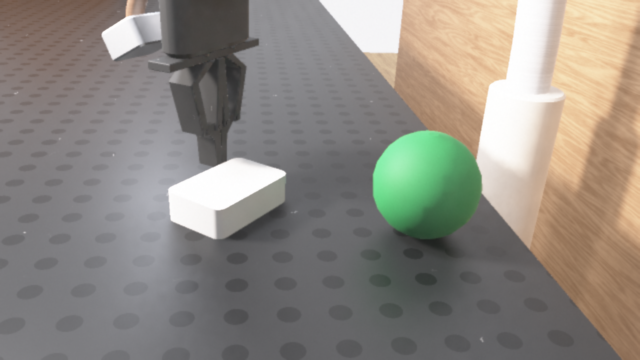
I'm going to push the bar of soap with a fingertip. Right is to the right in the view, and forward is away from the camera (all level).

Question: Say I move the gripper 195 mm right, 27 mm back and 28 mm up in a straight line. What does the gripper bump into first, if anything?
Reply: The bar of soap
